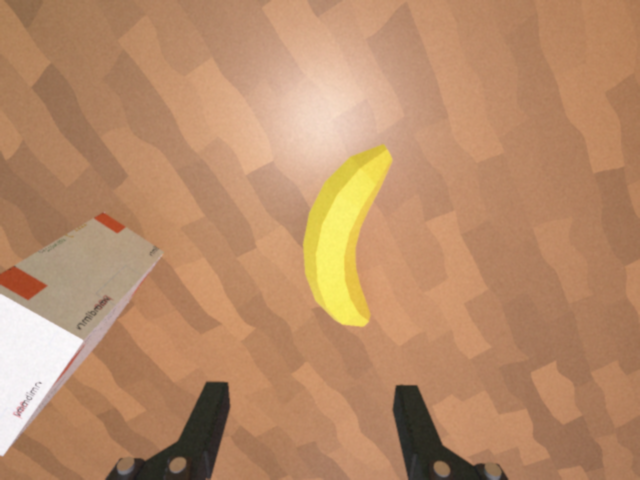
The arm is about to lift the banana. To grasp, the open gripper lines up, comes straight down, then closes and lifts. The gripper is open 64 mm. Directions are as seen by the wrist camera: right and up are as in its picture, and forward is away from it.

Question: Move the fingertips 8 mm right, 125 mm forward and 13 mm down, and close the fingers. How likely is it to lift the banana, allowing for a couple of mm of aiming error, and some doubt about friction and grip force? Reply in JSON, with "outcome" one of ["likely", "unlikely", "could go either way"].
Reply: {"outcome": "unlikely"}
